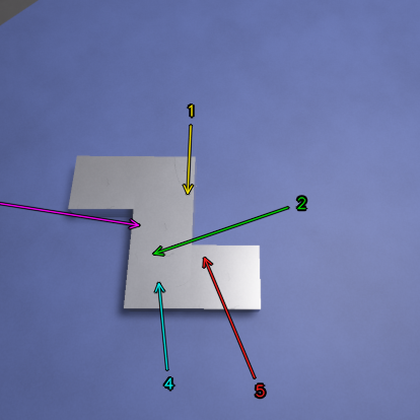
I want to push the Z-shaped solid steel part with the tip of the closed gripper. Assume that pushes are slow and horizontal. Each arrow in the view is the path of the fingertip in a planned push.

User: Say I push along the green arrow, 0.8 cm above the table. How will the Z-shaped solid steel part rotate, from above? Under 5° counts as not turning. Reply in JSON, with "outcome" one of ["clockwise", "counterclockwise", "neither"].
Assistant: {"outcome": "clockwise"}
